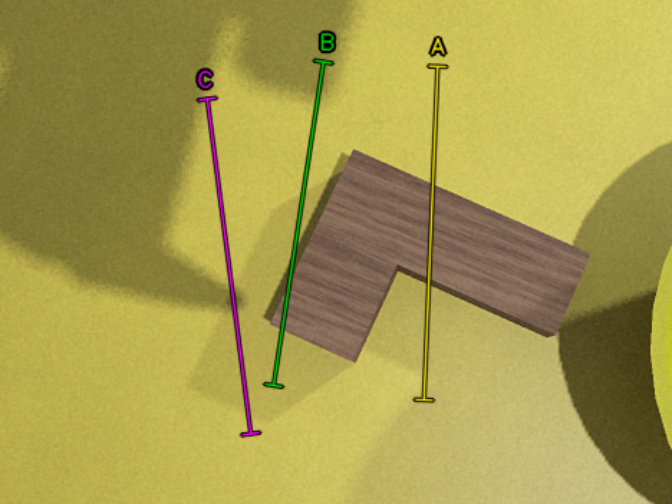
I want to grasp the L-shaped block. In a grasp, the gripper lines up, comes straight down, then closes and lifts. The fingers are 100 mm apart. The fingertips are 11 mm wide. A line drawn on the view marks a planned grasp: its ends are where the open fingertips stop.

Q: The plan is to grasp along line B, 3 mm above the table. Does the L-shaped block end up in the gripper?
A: No.
